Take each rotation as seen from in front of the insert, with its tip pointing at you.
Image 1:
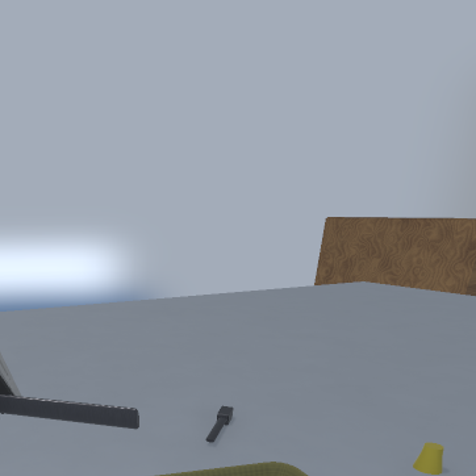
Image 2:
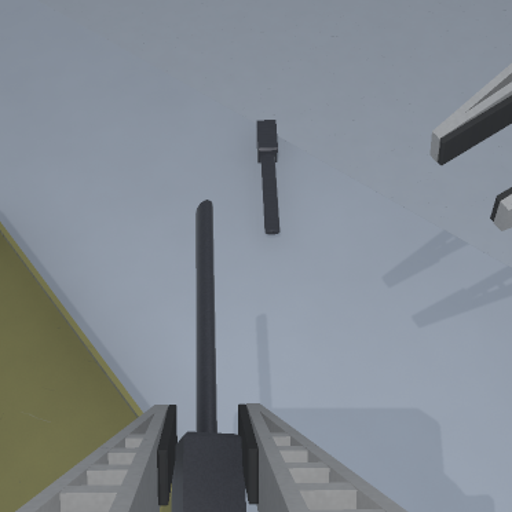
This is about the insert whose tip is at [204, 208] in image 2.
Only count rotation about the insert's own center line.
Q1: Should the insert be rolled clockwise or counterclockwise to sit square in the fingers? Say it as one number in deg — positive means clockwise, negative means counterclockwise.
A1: 14

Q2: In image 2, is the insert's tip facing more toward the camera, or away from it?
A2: away
